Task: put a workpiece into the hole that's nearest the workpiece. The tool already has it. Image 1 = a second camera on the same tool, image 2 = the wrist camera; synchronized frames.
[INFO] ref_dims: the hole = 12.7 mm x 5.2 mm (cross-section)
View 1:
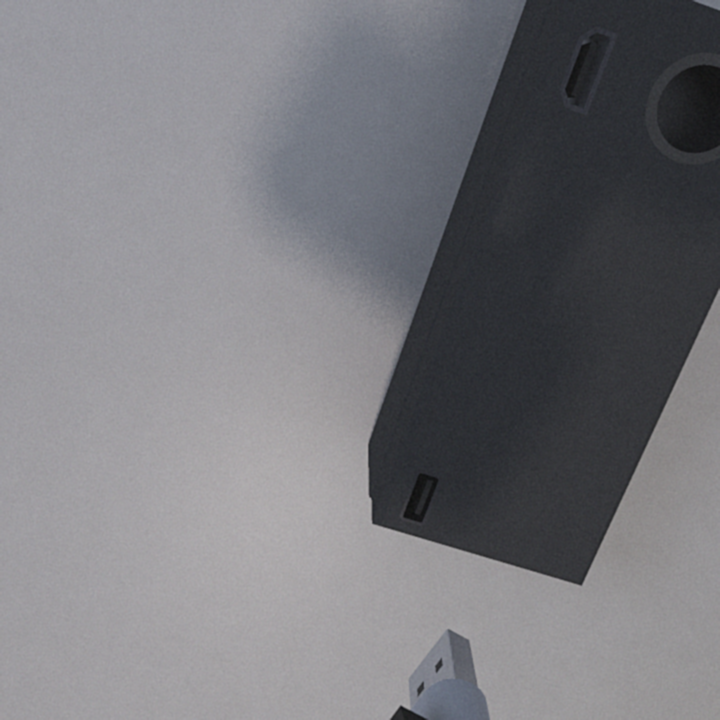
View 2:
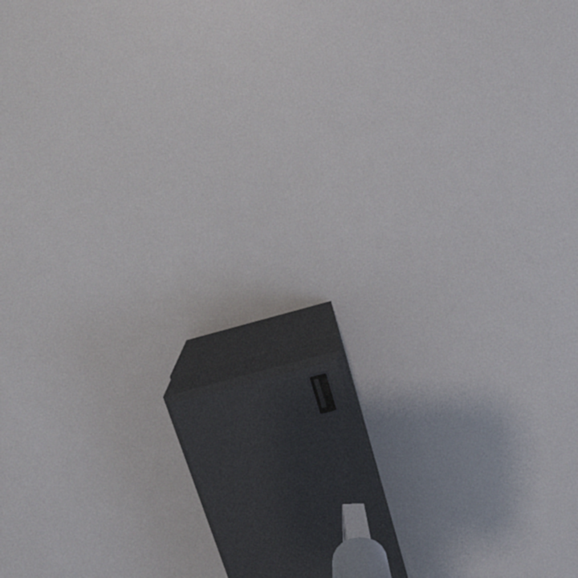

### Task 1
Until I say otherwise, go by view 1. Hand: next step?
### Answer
Roll the workpiece 14 deg counterclockwise, as seen from its back end. Move the workpiece 1 mm right and 3 mm away from the camera. Then slide it straight in.
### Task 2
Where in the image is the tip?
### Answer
(438, 659)
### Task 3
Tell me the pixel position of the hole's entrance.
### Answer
(420, 498)
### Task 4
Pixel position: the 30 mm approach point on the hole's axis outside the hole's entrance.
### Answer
(431, 565)
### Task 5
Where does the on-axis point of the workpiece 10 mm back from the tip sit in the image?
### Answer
(444, 703)
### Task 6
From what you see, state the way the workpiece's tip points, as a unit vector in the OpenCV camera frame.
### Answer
[0.01, -0.30, 0.96]
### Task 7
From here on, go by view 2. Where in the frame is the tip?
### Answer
(353, 529)
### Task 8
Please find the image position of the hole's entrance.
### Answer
(323, 393)
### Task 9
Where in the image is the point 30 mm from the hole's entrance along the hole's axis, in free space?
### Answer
(329, 443)
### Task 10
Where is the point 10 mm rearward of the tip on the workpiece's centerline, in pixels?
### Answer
(358, 561)
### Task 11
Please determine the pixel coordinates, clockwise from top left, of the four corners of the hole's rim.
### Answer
(309, 377), (325, 372), (336, 410), (320, 414)
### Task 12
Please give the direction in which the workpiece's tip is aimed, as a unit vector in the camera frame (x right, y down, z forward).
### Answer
[0.00, -0.22, 0.97]
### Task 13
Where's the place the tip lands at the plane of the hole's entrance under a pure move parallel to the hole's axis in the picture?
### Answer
(332, 397)
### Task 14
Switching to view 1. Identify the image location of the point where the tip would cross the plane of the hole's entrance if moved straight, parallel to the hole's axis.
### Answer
(414, 487)
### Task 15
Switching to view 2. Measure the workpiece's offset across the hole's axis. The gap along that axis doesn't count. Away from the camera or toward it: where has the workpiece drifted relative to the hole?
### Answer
Away from it
